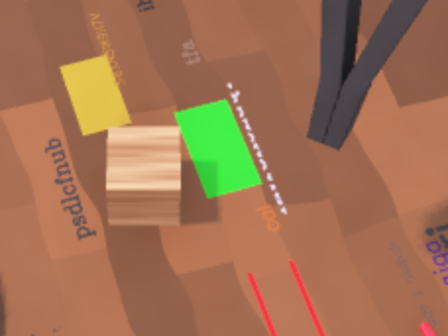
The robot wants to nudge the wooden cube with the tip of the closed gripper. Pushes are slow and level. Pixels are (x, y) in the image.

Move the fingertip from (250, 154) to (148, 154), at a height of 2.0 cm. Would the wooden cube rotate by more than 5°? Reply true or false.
true
